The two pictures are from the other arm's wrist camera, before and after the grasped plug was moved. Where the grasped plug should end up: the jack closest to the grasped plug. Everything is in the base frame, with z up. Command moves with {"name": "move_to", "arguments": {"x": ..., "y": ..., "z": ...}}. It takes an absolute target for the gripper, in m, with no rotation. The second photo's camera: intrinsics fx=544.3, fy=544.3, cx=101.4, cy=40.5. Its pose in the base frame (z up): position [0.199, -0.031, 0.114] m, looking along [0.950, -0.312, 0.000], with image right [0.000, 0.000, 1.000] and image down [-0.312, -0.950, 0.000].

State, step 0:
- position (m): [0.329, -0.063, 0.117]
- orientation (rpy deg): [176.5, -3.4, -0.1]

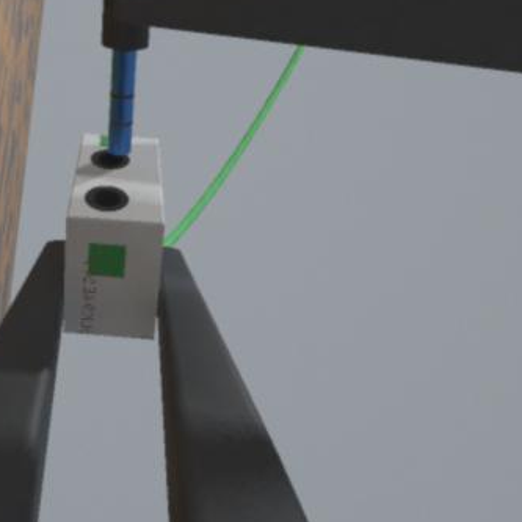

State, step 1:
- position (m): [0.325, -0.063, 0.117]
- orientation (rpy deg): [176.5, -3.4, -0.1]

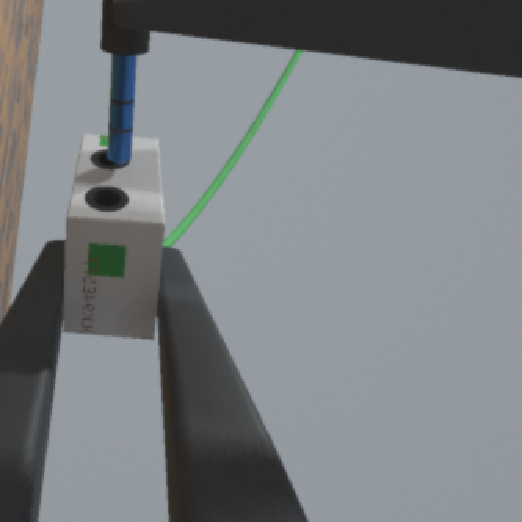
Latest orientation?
[176.5, -3.4, -0.1]

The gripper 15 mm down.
{"name": "move_to", "arguments": {"x": 0.325, "y": -0.063, "z": 0.102}}

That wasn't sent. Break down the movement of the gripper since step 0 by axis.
[-0.004, 0.000, 0.000]
